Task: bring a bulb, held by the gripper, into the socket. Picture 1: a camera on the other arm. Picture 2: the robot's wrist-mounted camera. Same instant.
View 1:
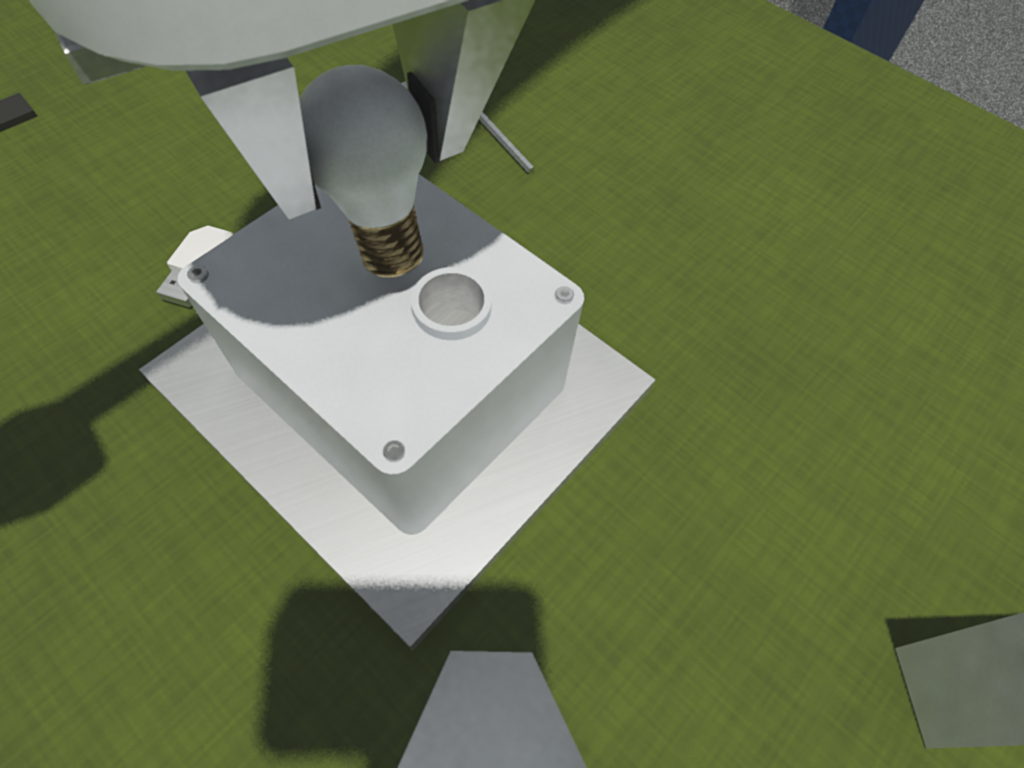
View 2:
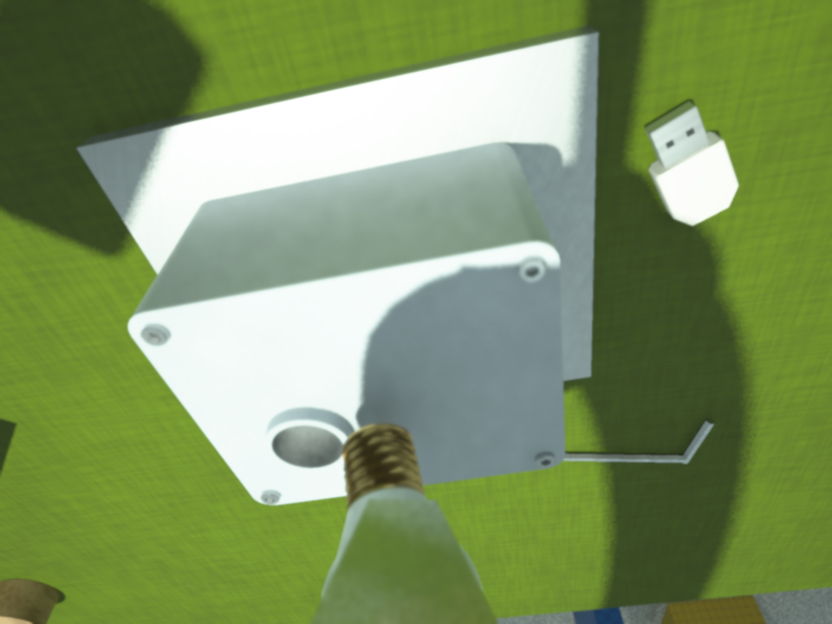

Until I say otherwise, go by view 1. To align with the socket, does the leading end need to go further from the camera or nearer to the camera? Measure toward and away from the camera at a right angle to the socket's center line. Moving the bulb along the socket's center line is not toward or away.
Nearer

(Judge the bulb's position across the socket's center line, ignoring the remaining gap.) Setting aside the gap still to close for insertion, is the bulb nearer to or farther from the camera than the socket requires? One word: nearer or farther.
farther

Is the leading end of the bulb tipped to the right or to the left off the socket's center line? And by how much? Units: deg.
Right, 5°

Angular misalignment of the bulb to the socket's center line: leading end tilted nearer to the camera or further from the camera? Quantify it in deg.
Nearer, 8°

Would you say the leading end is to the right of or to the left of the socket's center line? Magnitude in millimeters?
Left, 14 mm

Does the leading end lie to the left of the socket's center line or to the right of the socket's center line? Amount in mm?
Left, 14 mm
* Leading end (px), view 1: (393, 256)
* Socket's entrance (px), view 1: (451, 298)
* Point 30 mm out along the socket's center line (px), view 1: (446, 218)
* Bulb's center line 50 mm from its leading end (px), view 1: (343, 75)
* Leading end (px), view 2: (377, 444)
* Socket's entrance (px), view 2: (307, 447)
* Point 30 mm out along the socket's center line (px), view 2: (287, 572)
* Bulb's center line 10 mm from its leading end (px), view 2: (383, 482)
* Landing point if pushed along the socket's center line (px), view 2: (378, 429)
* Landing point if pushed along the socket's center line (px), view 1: (395, 267)

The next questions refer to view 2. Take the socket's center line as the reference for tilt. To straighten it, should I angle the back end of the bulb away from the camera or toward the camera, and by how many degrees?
Away from the camera, 2 degrees

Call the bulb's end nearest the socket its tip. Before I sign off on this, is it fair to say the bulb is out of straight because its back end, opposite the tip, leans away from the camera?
No

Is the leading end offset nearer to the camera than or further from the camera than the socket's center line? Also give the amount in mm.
Nearer, 9 mm
